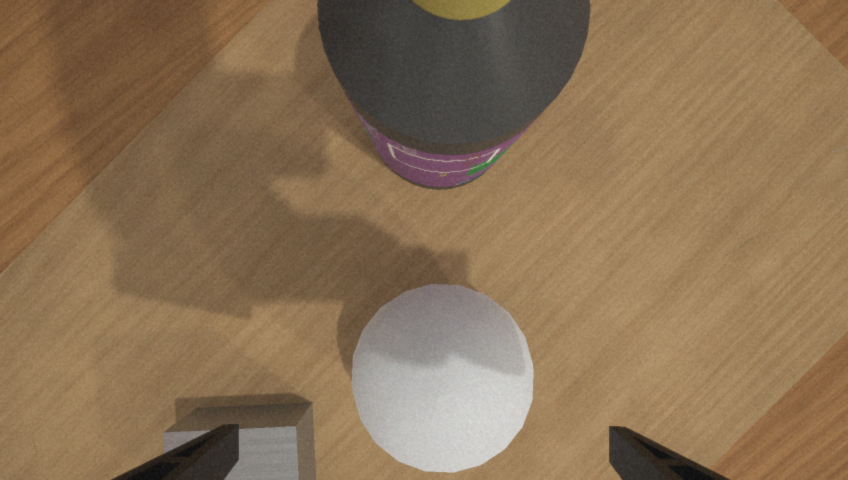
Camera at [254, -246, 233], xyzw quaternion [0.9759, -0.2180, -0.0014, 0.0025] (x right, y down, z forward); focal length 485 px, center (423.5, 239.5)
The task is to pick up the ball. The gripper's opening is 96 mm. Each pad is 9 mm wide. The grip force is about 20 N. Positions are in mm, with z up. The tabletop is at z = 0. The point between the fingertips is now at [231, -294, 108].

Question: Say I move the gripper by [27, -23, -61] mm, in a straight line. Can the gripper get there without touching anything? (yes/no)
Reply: no

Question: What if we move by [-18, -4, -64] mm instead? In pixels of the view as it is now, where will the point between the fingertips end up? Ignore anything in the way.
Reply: [387, 402]

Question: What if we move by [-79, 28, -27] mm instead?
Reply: [160, 434]

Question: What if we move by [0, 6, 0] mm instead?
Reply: [413, 421]

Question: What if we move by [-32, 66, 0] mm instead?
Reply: [204, 266]

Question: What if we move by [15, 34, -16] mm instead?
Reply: [420, 291]

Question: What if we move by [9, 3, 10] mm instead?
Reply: [453, 434]
